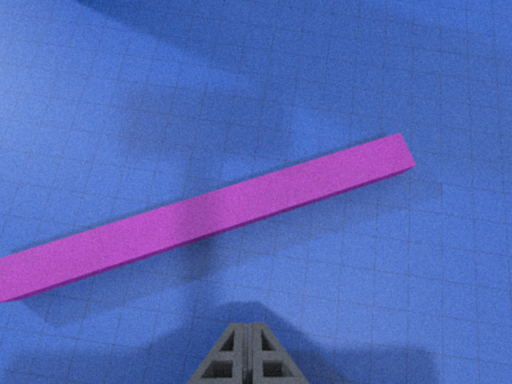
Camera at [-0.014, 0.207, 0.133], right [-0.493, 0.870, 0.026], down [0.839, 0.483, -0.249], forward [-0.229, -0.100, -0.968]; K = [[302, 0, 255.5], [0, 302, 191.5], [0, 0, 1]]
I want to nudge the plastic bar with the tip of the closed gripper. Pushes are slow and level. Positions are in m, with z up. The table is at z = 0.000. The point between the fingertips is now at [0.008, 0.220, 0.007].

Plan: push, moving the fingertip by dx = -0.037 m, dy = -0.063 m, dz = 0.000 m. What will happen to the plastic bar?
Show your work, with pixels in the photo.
The push goes from [247, 337] to [165, 177].
In the photo, it goes mostly up.
The center of mass is at [217, 213].
The push's line passes left of the center of mass.
Pushing up, left of the center of mass, turns it clockwise.
Answer: It slides, and turns clockwise by about 20° (seen from above).
